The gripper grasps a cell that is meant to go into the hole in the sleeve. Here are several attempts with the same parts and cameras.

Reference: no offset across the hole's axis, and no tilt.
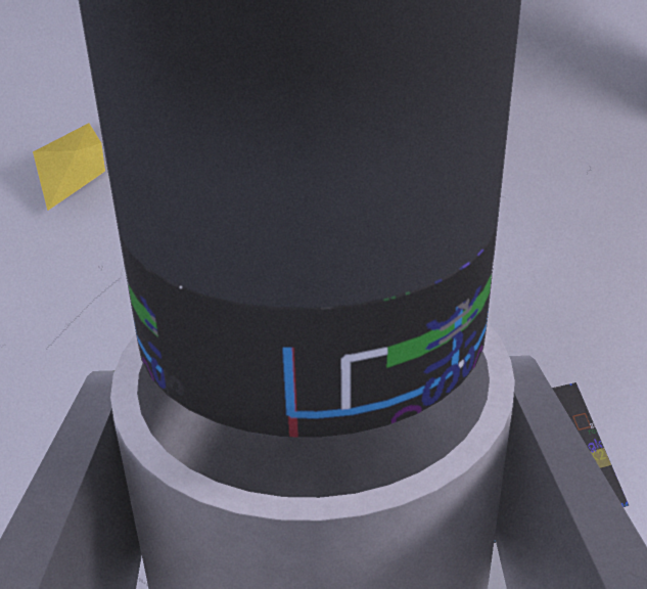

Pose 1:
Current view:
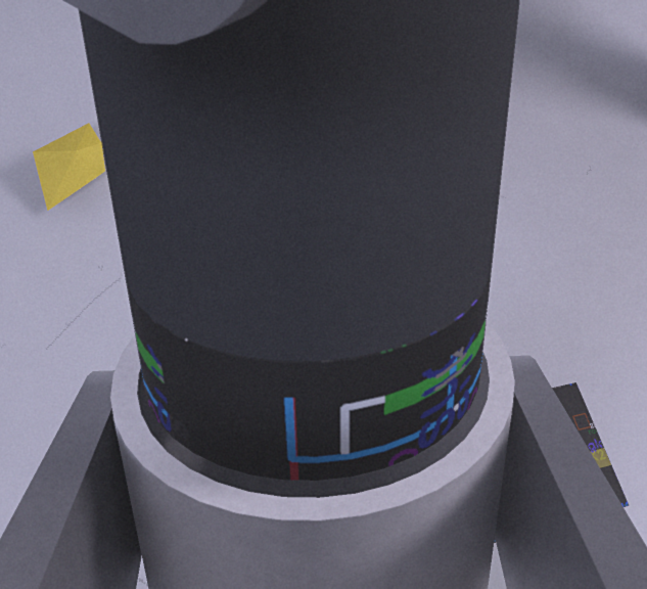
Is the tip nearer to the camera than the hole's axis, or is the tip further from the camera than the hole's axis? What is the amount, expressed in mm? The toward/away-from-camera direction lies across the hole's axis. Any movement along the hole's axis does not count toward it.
0.0 mm

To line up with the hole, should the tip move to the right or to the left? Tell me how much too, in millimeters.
right, 0.1 mm

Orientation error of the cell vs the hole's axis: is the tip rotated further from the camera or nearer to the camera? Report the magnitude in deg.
0 degrees

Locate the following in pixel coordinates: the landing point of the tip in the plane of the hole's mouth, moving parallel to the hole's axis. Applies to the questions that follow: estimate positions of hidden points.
(314, 366)

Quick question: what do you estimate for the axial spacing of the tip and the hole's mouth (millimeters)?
0.8 mm

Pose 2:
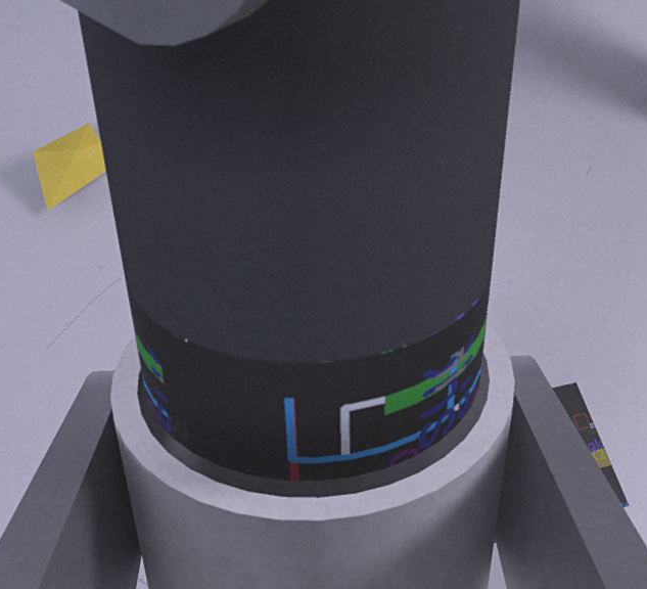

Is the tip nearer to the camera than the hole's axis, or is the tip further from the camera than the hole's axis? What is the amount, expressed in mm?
nearer, 0.1 mm

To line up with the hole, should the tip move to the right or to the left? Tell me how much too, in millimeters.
right, 0.1 mm

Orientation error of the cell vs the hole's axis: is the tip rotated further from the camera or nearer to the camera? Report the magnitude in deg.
0 degrees

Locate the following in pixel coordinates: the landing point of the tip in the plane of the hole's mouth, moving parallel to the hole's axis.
(314, 367)

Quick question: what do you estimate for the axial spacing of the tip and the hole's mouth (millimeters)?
0.8 mm

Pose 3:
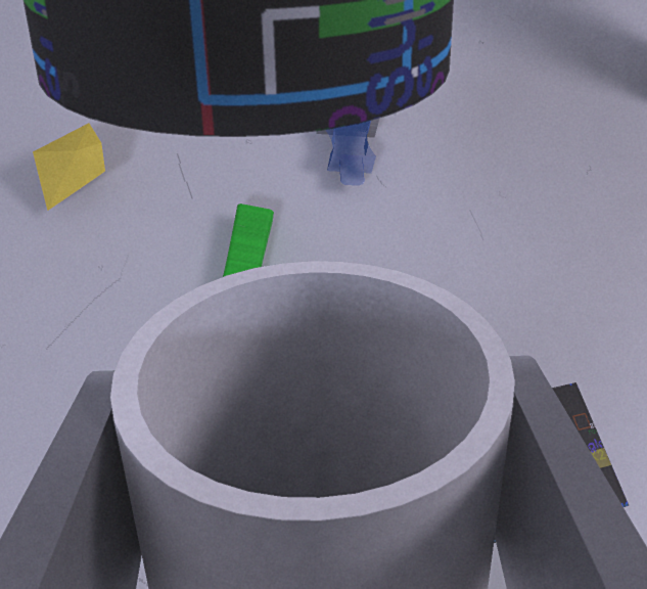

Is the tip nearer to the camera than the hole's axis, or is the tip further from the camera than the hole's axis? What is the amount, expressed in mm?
further, 2.7 mm

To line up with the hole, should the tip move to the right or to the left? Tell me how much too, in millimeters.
right, 4.6 mm

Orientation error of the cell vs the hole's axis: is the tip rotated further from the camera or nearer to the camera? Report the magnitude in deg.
nearer, 3 degrees

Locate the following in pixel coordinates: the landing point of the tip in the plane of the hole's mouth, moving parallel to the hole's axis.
(268, 352)

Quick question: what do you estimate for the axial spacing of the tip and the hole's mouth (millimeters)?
30.1 mm

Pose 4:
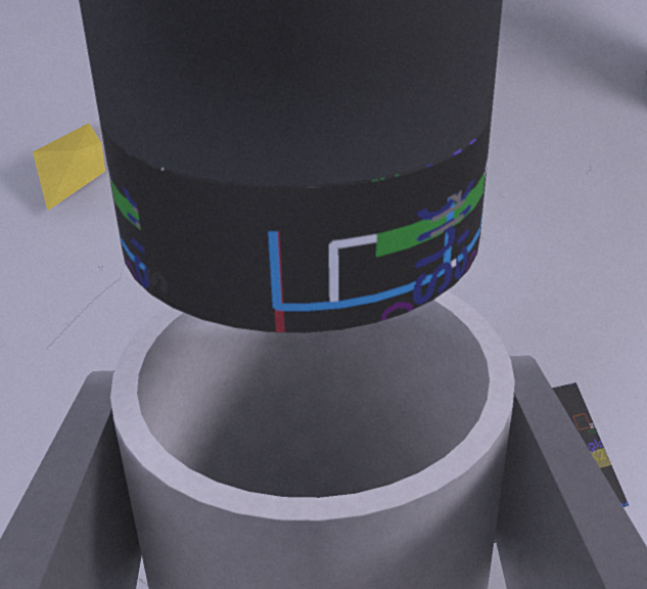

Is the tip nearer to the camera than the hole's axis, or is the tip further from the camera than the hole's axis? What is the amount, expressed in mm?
further, 3.1 mm

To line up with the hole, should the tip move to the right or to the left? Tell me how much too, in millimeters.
right, 0.7 mm

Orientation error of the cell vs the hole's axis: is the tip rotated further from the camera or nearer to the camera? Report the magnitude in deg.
0 degrees

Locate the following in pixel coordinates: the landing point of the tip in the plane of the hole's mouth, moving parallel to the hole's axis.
(307, 348)

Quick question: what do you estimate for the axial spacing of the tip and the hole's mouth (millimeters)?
13.9 mm

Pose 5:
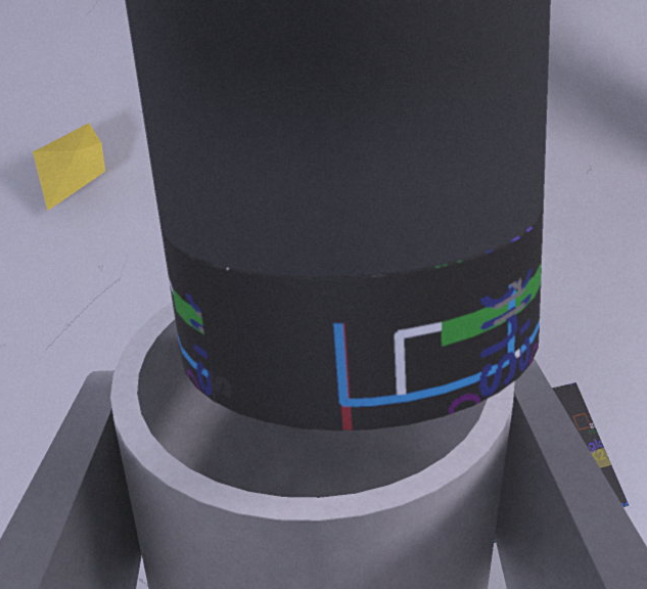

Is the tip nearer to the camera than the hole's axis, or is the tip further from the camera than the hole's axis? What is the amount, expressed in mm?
nearer, 2.9 mm

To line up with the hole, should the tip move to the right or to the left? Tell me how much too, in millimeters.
left, 4.4 mm

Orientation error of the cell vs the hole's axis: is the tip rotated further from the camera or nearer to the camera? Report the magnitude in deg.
nearer, 10 degrees

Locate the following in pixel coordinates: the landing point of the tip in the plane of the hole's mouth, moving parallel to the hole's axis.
(360, 384)

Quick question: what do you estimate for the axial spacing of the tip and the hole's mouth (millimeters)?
6.0 mm

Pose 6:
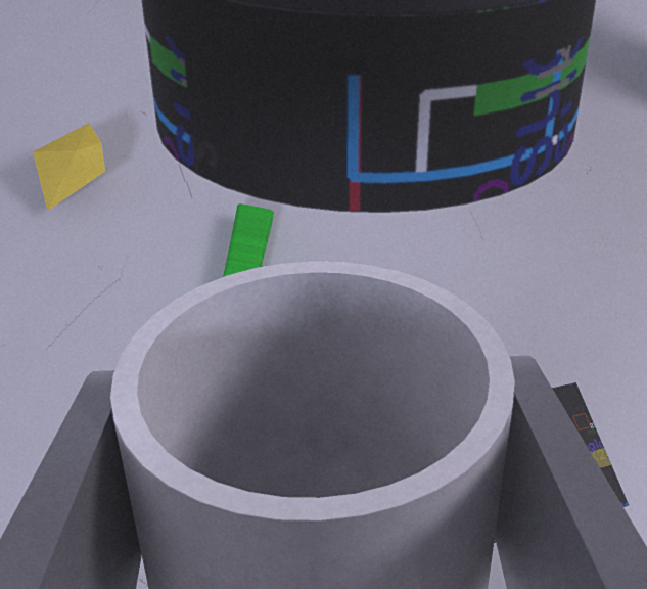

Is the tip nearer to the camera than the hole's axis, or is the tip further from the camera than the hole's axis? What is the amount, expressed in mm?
nearer, 2.1 mm

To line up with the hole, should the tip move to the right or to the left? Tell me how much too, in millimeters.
left, 4.8 mm

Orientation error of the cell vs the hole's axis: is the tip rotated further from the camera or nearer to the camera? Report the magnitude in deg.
nearer, 1 degree

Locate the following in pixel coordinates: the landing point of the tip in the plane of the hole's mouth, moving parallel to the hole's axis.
(364, 379)

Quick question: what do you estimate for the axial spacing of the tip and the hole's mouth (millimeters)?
27.3 mm
